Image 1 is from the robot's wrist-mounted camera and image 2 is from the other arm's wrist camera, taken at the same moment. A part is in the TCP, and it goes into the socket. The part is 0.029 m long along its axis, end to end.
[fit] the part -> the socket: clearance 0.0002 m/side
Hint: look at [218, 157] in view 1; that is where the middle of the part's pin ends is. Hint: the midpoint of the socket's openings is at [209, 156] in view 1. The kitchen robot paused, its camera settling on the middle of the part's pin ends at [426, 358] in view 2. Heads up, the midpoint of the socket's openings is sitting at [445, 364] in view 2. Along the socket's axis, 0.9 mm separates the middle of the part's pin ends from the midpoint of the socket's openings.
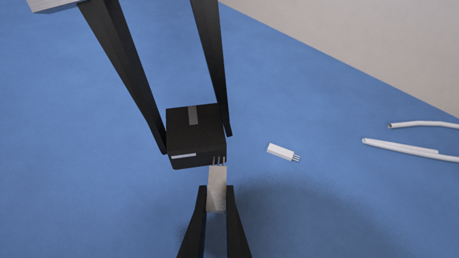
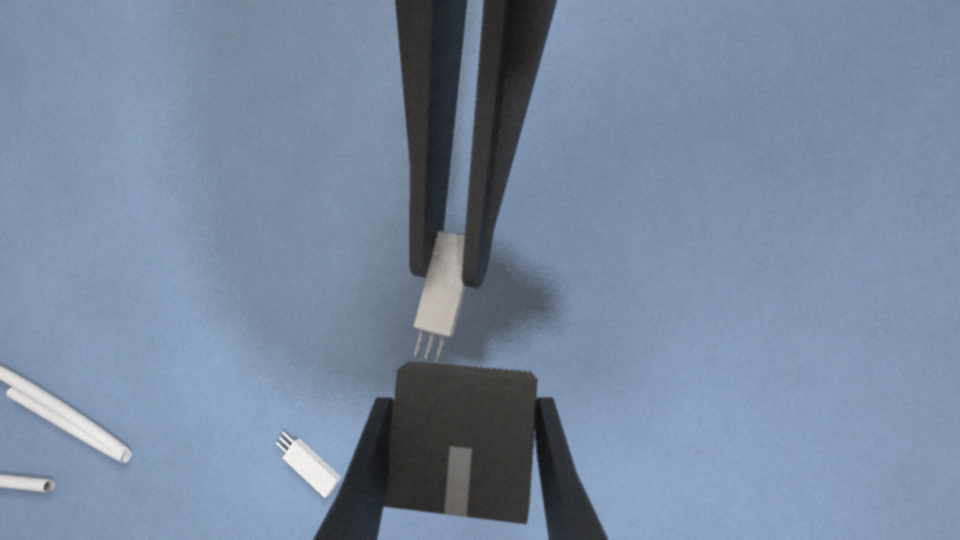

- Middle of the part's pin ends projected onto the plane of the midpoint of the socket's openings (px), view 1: [218, 155]
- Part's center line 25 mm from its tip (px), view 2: [453, 253]

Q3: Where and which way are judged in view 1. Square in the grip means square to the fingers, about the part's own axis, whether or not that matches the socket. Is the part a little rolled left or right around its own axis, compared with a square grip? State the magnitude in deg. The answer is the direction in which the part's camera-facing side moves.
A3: Can't tell exactly from this view: probably between 22° left and 17° right. I'd look again from closer, or from another side.
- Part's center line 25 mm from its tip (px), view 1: [216, 203]
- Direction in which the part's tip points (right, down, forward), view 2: [-0.25, 0.97, -0.07]
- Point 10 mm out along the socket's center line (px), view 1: [212, 173]

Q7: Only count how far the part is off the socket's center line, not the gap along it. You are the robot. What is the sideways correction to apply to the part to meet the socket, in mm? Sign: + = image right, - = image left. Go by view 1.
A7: -4.5 mm

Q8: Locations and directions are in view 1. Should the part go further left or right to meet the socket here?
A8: left

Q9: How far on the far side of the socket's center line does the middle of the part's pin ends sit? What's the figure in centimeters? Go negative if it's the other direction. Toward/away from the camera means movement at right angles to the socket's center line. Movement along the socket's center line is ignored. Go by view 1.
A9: +0.06

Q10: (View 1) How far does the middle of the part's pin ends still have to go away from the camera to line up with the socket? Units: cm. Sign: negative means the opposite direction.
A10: -0.06

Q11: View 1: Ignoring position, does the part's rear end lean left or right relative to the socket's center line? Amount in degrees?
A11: Left, 10°

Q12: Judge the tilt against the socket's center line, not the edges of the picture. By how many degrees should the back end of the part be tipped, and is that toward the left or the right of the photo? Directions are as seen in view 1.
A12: 10°, toward the right.
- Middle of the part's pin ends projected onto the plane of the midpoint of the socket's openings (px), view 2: [425, 362]
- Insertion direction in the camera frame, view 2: [-0.08, 0.99, -0.15]
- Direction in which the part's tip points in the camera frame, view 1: [0.02, -0.78, 0.62]

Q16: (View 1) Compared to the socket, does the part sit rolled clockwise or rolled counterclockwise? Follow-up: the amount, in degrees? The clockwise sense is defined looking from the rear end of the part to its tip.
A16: Unclear from this view: somewhere between 18° clockwise and 20° counterclockwise. A closer look or another angle would help.
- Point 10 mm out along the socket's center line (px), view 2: [448, 320]
